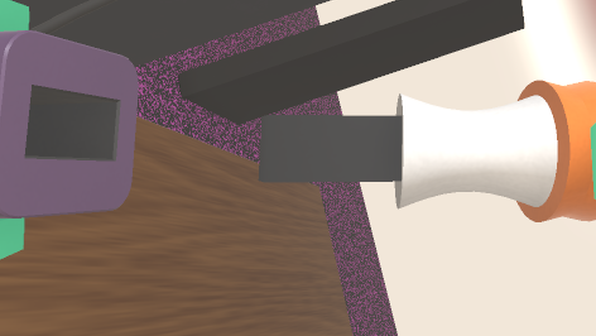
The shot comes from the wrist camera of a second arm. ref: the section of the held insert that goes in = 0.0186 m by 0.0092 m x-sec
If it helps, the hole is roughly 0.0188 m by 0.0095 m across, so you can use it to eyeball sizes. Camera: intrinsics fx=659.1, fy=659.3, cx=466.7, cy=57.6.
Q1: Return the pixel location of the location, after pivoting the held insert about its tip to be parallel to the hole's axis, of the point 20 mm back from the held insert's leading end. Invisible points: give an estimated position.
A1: [399, 147]
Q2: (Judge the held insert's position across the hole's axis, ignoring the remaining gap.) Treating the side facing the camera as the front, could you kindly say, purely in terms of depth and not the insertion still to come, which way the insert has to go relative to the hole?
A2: Toward the front
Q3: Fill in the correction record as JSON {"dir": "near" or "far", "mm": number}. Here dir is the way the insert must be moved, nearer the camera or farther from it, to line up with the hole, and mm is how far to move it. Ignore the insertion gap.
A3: {"dir": "near", "mm": 2.2}
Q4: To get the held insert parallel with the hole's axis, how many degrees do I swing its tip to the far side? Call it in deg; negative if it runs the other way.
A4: 16
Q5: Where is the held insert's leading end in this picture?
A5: [268, 150]
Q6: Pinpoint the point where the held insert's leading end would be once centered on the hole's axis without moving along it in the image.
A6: [262, 120]
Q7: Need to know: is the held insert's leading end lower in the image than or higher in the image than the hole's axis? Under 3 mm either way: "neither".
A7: lower
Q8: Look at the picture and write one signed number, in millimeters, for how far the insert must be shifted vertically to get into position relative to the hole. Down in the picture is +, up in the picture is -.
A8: -4.5 mm
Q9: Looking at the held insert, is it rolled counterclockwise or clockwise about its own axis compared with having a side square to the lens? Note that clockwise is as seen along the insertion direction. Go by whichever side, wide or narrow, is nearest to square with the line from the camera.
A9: clockwise
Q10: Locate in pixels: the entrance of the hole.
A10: [77, 126]
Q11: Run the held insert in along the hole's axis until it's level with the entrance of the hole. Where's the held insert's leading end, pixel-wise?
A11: [86, 155]
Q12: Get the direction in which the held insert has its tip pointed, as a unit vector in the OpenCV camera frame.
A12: [-0.99, -0.02, -0.15]
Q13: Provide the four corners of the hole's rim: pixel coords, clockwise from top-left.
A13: [33, 87], [119, 102], [114, 159], [26, 155]
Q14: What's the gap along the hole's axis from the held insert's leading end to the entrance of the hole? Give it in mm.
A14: 29.7 mm
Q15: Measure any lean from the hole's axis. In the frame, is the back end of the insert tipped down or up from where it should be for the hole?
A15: down
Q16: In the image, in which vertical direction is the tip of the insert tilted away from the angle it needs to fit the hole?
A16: Up
